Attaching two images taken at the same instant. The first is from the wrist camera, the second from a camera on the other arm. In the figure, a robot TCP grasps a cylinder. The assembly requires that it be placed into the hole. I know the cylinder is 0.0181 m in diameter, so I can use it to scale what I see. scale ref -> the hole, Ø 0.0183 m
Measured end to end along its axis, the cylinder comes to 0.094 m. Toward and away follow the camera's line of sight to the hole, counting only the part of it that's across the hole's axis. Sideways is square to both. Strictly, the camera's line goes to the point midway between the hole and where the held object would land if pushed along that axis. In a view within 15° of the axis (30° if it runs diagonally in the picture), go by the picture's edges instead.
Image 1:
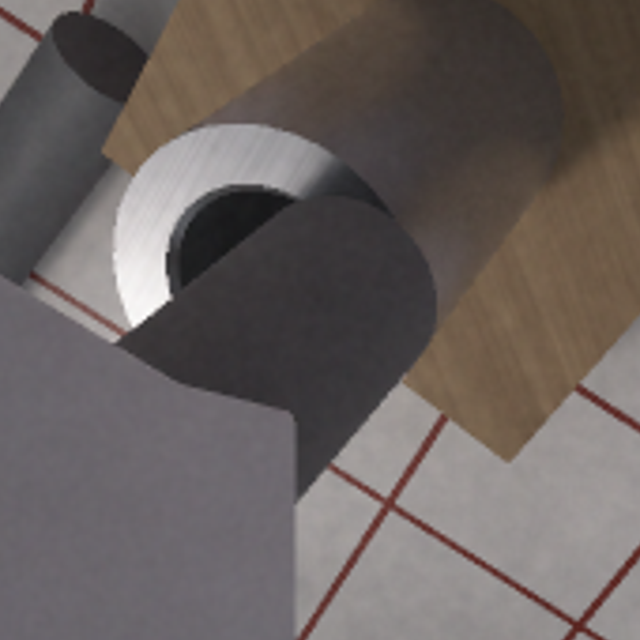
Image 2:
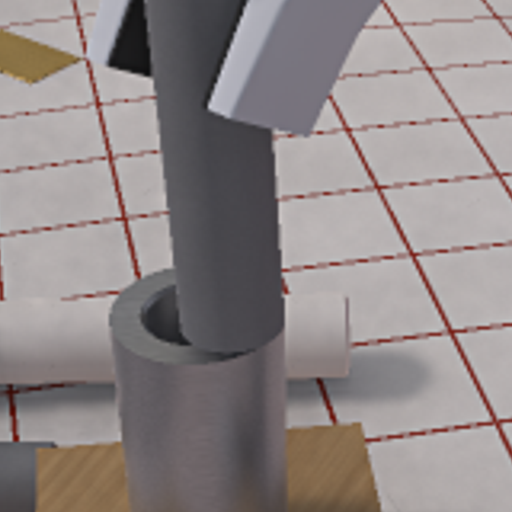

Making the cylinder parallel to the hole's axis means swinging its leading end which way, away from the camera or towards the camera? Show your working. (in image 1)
Leading end at (343, 291)
10 mm back along its center line: (297, 337)
If it were straight, that would be at (302, 337)
The difference has a component of 3.9 px away from the camera
At about 9.79 px/mm, that's 3.9 / 9.79 = 0.4 mm
Its rear end leans asin(0.4 / 10) = 2° that way, so its leading end points towards the camera
=> away
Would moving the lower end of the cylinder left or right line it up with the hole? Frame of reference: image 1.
left
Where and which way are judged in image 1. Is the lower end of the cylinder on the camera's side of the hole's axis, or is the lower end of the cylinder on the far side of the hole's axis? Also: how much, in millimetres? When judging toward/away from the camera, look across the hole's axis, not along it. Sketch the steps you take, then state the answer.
Image 1: leading end at (343, 291), hole at (264, 288)
Image 2: leading end at (233, 323), hole at (196, 312)
Let g be the gap along the axis, d the offset away from image 1's camera, and s the offset to the right in image 1
s ≈ 5.4 mm
In image 1 it looks -5.0 mm out along the axis: 0.55 g + 0.83 d - 0.03 s = -5.0
In image 2 it looks -2.3 mm out along the axis: 0.82 g + 0.07 d - 0.57 s = -2.3
Solving: g = 1.5 mm, d = -6.8 mm
=> camera's side, 6.8 mm
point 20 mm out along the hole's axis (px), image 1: (167, 382)
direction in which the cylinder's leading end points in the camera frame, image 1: [0.34, -0.51, 0.79]
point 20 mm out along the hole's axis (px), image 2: (190, 214)
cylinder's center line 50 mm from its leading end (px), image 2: (209, 55)
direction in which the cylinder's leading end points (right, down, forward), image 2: [0.07, 0.78, 0.62]
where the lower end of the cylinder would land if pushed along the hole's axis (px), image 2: (233, 330)
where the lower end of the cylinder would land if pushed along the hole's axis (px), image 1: (349, 285)
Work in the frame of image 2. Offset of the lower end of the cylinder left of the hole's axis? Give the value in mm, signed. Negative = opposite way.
-6.2
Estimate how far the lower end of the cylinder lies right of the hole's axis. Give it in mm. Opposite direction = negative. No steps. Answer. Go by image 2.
6.2
